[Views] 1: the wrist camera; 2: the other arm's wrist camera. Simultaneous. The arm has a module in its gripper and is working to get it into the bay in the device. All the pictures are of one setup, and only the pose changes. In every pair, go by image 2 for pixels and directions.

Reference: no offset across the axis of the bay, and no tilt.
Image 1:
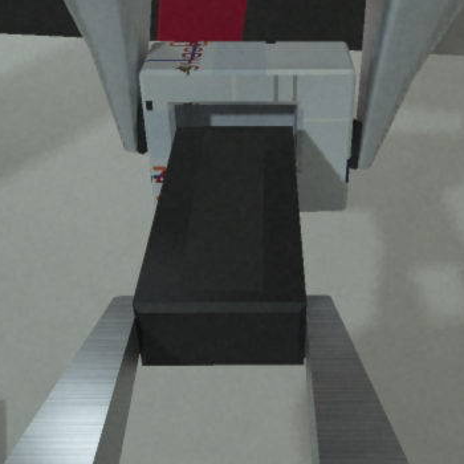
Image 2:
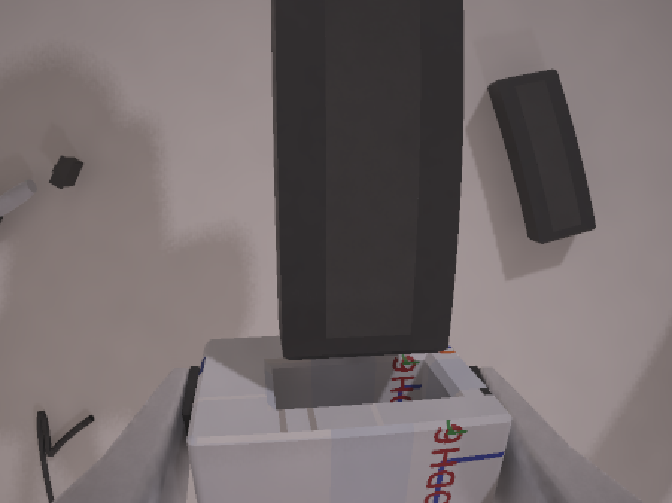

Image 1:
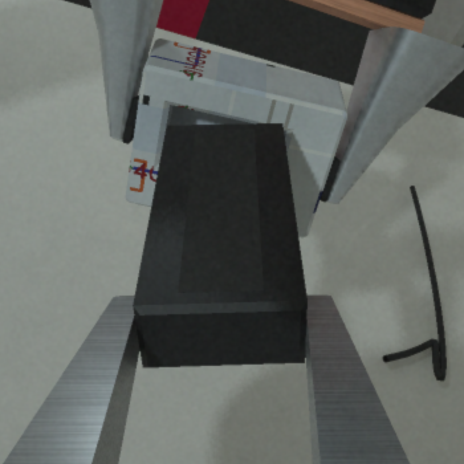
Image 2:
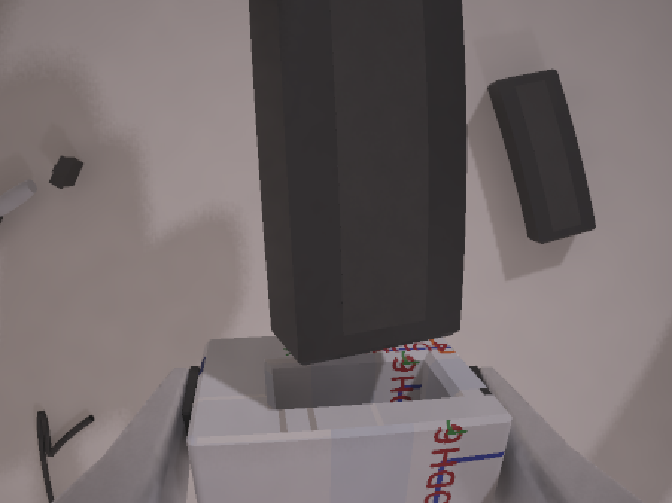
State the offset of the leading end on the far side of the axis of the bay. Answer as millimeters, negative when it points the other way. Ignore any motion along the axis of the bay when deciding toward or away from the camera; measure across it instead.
-6.8
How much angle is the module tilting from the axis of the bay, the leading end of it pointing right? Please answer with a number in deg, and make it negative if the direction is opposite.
+2
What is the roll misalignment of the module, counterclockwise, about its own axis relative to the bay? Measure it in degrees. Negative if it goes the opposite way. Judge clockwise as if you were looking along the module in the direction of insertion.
+14

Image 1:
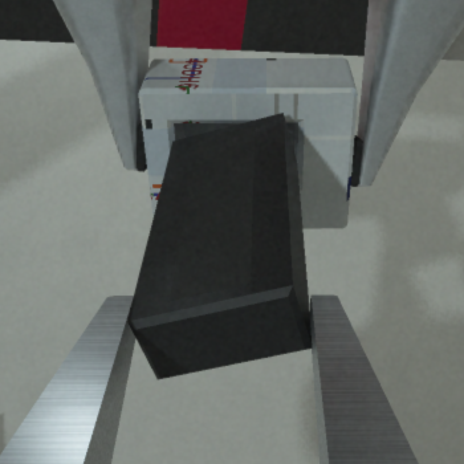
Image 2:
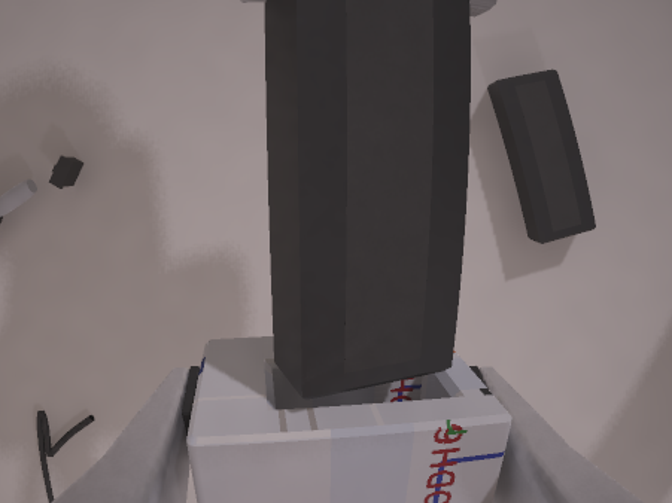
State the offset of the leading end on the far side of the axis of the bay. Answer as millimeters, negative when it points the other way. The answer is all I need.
-3.7
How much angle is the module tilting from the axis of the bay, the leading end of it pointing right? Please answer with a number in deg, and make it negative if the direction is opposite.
0
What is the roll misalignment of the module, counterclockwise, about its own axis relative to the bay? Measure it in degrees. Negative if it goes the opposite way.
+15

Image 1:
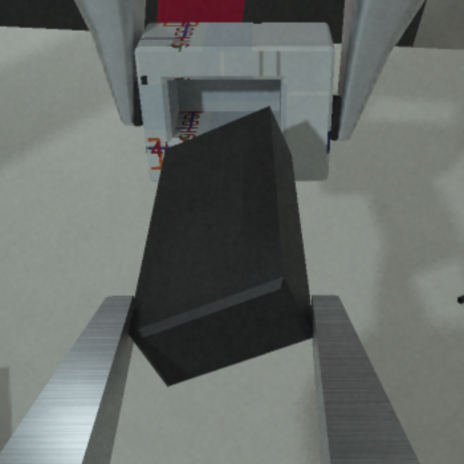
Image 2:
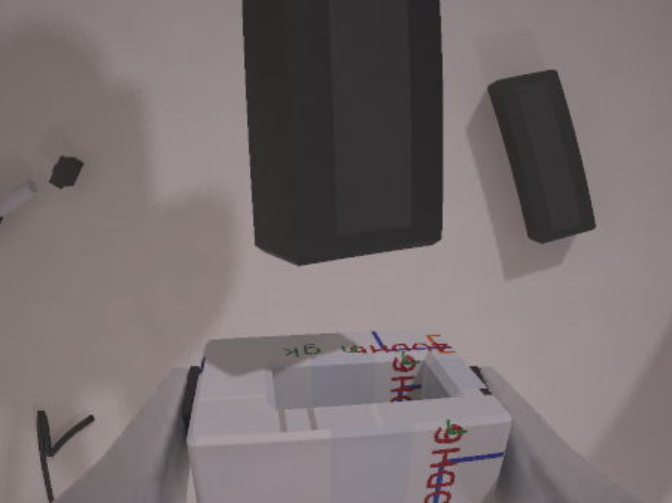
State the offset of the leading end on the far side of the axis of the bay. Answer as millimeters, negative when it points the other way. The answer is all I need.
-0.5
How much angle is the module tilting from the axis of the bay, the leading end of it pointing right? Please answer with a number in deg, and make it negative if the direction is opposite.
+2
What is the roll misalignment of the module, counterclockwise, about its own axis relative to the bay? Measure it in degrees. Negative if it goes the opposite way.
+23

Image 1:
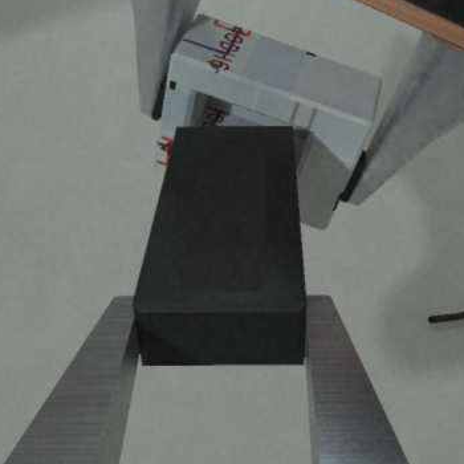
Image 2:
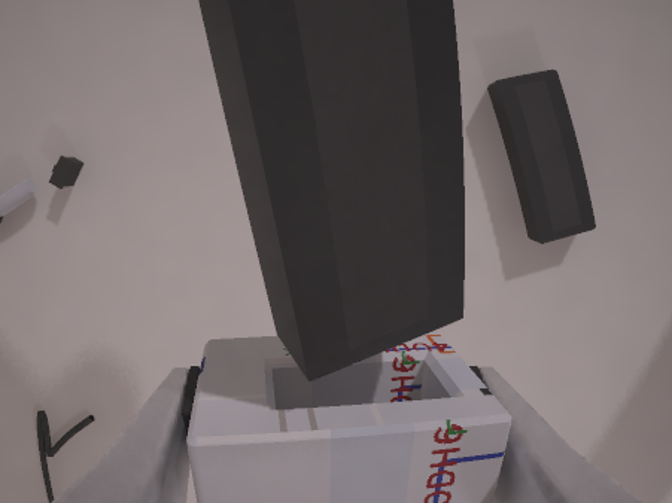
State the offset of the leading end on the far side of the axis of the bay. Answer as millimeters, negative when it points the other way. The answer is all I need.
-5.3
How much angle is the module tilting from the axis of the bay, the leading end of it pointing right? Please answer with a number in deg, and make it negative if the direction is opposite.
+7
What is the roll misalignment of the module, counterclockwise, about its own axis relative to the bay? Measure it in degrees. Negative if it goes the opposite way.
+16
